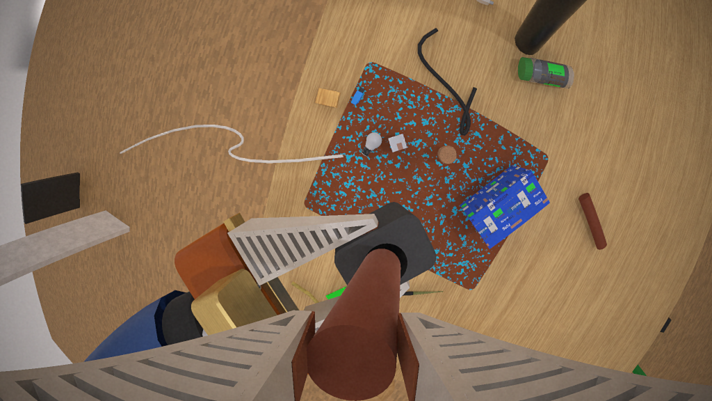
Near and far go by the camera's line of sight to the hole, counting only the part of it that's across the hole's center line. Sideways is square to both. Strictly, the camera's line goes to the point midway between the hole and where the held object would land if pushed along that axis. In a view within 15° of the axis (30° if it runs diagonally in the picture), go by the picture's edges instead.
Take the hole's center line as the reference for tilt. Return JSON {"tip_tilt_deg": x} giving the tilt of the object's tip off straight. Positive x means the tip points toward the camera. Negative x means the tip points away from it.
{"tip_tilt_deg": -10}
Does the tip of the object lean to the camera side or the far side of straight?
It leans to the far side, by 10°.
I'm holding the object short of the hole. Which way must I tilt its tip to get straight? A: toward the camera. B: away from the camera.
A
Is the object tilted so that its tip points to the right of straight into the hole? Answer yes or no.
yes
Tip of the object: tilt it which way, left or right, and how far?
8° to the left
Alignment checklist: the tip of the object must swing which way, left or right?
left
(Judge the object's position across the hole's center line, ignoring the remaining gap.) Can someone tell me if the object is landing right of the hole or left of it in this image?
It's landing left of it.
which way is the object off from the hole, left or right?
left
